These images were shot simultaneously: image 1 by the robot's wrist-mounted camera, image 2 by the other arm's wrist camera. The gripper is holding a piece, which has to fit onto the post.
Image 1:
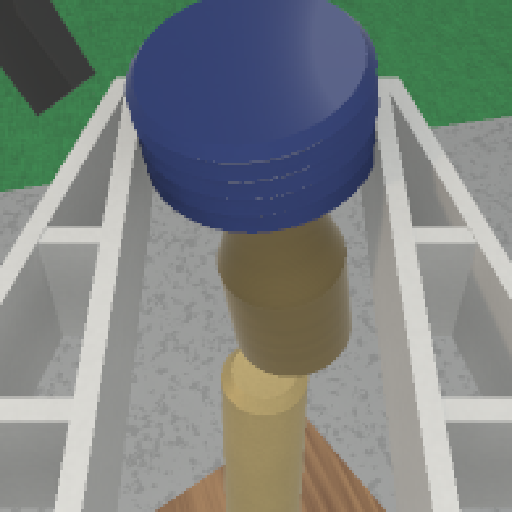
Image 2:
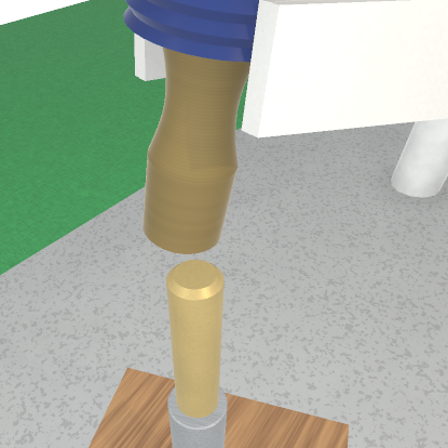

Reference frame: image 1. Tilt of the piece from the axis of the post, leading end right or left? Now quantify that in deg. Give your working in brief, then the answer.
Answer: Leading end at (293, 323)
50 mm back along its center line: (255, 103)
If it were straight, that would be at (302, 74)
The difference has a component of 46.2 px left
At about 7.9 px/mm, that's 46.2 / 7.9 = 5.8 mm
Its rear end leans asin(5.8 / 50) = 7° that way, so its leading end points right
Answer: right, 7 deg

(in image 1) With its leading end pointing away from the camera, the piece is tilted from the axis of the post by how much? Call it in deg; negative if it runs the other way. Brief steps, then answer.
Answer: Leading end at (293, 323)
50 mm back along its center line: (255, 103)
If it were straight, that would be at (302, 74)
The difference has a component of 25.9 px towards the camera
At about 4.72 px/mm, that's 25.9 / 4.72 = 5.5 mm
Its rear end leans asin(5.5 / 50) = 6° that way, so its leading end points away from the camera
Answer: 6

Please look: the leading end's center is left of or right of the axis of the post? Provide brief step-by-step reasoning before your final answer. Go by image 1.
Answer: Leading end at (293, 323), post at (264, 369)
Gap along the axis ≈ 11.9 mm
Pushed straight on, it lands at (291, 368)
Its miss has a component of 26.7 px right
Scale that way ≈ 5.86 px/mm
Offset = 26.7 / 5.86 = 4.6 mm
Answer: right

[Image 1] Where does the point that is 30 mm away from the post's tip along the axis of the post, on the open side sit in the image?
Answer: (265, 247)

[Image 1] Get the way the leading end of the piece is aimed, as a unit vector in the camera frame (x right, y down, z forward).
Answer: [0.12, 0.73, 0.67]

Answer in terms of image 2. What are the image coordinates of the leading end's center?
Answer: (182, 228)

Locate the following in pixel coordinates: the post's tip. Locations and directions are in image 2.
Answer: (194, 273)

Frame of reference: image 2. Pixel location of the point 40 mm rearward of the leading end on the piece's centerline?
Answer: (209, 50)

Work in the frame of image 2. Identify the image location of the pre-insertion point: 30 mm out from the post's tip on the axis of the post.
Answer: (192, 167)

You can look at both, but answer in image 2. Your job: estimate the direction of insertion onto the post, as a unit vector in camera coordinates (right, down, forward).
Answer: [0.04, 0.70, 0.71]

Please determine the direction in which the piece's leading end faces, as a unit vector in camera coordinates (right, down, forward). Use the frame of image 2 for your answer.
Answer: [-0.11, 0.67, 0.73]

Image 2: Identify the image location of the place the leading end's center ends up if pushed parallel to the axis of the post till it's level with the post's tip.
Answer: (183, 265)

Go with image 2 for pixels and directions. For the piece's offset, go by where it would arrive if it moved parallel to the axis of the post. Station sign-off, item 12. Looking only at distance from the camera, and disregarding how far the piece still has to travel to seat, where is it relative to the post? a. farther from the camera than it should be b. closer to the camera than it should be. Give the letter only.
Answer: a

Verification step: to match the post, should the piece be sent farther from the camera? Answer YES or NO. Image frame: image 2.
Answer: NO

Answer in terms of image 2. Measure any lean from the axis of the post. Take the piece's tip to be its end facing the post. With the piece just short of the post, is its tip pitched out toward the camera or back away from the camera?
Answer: Back away from the camera
